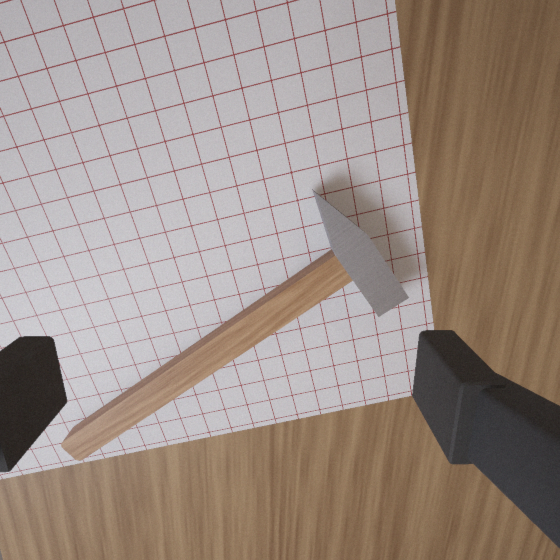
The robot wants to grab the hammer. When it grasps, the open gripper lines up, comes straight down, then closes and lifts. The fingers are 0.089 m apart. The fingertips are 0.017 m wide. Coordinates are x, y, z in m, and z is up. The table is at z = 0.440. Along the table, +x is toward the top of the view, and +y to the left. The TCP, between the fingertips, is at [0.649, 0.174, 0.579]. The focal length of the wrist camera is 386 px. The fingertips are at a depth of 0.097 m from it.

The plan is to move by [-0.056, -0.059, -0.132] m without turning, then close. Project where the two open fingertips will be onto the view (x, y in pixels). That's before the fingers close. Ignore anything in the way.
[283, 333] and [425, 331]

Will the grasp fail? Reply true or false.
true

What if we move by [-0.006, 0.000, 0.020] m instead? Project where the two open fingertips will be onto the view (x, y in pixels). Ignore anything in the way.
[15, 446] and [445, 439]
